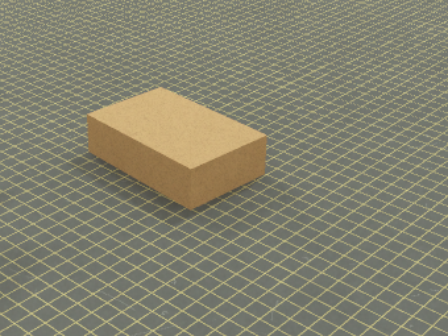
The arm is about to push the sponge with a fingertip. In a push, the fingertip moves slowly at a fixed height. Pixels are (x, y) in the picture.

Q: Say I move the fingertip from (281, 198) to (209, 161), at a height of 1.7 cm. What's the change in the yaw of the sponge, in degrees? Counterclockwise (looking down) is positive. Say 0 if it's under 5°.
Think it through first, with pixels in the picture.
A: In the picture, it goes mostly left.
The center of mass is at (174, 143).
The push's line passes through the center of mass.
Pushing left, through the center of mass, slides it with almost no turn.
Answer: 0
